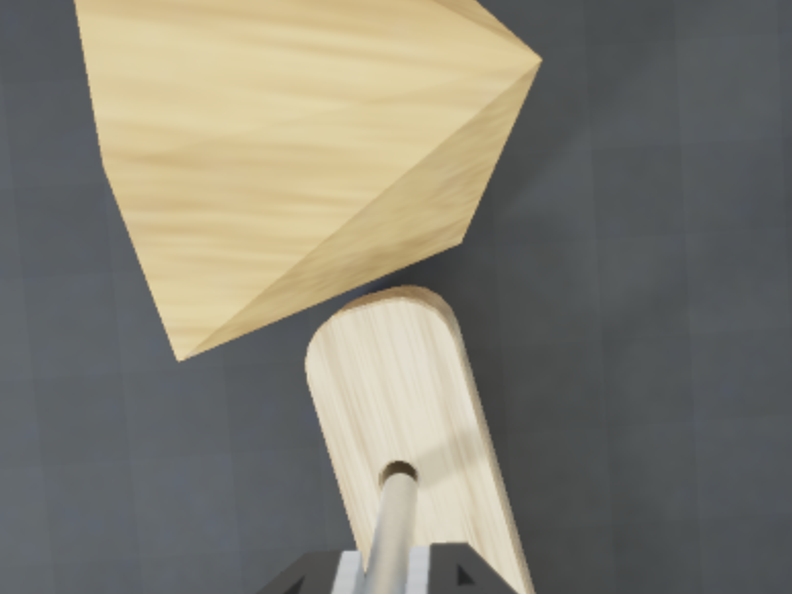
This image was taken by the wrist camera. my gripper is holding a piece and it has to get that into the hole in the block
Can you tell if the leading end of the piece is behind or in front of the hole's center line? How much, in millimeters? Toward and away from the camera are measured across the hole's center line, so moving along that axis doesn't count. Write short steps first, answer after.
Leading end at (400, 490), hole at (399, 479)
Gap along the axis ≈ 3.0 mm
Pushed straight in, it lands at (401, 484)
Its miss has a component of 4.5 px away from the viewer
Scale that way ≈ 6.0 px/mm
Offset = 4.5 / 6.0 = 0.8 mm
Answer: 0.8 mm behind
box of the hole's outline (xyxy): [381, 461, 417, 496]
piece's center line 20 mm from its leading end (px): (393, 541)
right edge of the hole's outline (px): (416, 482)
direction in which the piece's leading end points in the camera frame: [-0.04, -0.06, 1.00]
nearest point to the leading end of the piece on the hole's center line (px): (397, 485)
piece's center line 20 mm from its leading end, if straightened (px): (389, 542)
